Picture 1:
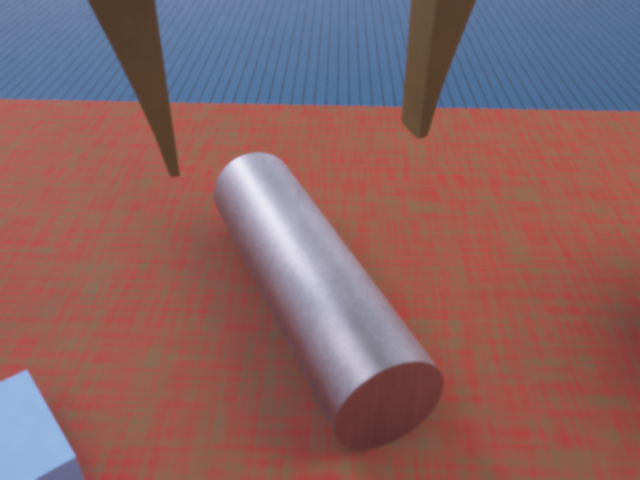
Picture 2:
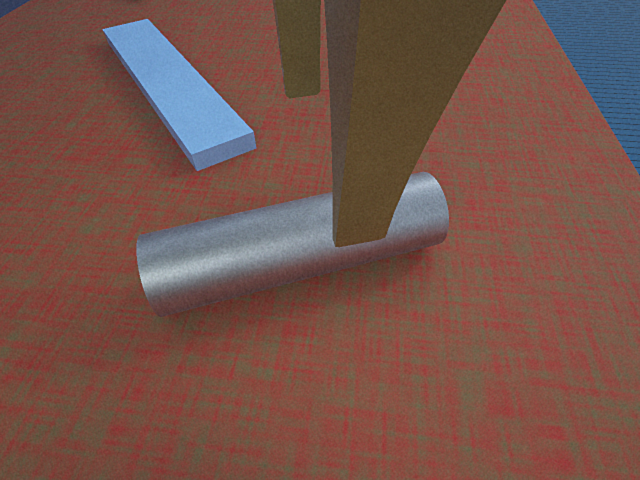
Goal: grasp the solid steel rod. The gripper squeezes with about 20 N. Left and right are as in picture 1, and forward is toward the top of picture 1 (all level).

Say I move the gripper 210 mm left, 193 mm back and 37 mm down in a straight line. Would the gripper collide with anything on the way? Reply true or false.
false
